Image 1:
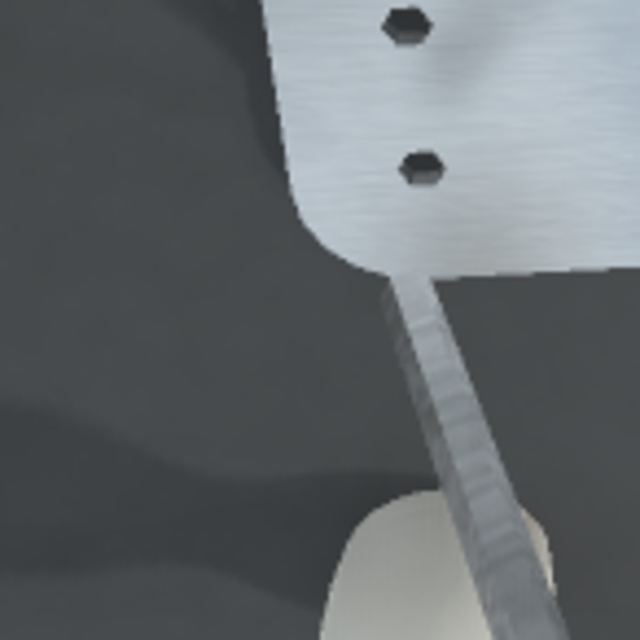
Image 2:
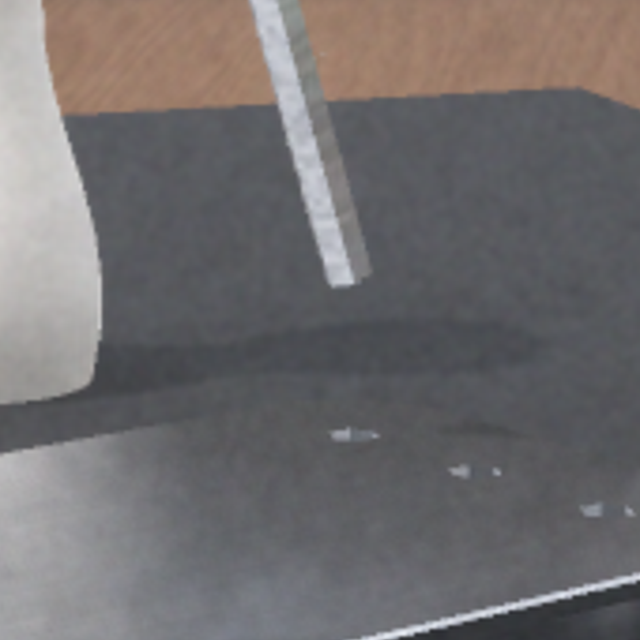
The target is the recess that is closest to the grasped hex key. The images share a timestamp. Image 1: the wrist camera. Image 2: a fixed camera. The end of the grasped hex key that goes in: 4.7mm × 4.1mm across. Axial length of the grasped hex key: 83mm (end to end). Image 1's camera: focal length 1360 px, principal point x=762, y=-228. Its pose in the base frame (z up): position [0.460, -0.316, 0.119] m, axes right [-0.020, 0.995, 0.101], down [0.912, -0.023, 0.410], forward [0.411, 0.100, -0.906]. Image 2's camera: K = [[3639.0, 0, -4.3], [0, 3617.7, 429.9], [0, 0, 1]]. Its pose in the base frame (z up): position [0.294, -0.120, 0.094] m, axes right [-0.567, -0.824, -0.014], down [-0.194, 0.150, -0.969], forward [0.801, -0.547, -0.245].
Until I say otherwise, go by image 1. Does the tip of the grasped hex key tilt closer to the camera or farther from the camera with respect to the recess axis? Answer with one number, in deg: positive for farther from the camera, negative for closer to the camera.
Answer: 8

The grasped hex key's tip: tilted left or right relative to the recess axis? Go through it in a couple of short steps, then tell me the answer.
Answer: Tip at x=405, y=288
30 mm back along its center line: x=501, y=556
If it were straight, that would be at x=346, y=609
The difference has a component of 143.8 px right
At about 14.19 px/mm, that's 143.8 / 14.19 = 10.1 mm
Its rear end leans asin(10.1 / 30) = 20° that way, so its tip points left
Answer: left

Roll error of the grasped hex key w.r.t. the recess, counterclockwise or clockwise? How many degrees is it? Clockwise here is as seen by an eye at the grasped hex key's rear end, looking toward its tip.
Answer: Can't tell exactly from this view: probably between 8° clockwise and 20° counterclockwise. I'd look again from closer, or from another side.

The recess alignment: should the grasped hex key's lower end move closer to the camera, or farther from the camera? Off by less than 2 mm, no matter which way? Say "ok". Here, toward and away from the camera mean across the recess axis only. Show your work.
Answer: Image 1: tip at x=405, y=288, recess at x=422, y=169
Image 2: tip at x=349, y=276, recess at x=353, y=435
Let g be the gap along the axis, d the offset away from image 1's camera, and s the offset to the right in image 1
s ≈ 0.5 mm
In image 1 it looks 10.4 mm out along the axis: 0.65 g + 0.76 d = 10.4
In image 2 it looks 15.1 mm out along the axis: 0.97 g + 0.22 d - 0.11 s = 15.1
Solving: g = 15.5 mm, d = 0.4 mm
Answer: ok

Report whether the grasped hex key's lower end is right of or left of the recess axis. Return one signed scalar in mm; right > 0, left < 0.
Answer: 0.5
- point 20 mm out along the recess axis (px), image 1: x=393, y=323
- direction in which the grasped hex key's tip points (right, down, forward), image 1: [-0.45, -0.33, 0.83]
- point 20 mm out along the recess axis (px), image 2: x=355, y=230
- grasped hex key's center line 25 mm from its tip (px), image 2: x=284, y=42
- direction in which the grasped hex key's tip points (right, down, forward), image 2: [0.28, 0.84, 0.46]
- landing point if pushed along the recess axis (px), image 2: x=347, y=434
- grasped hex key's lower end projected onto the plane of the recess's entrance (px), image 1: x=426, y=172
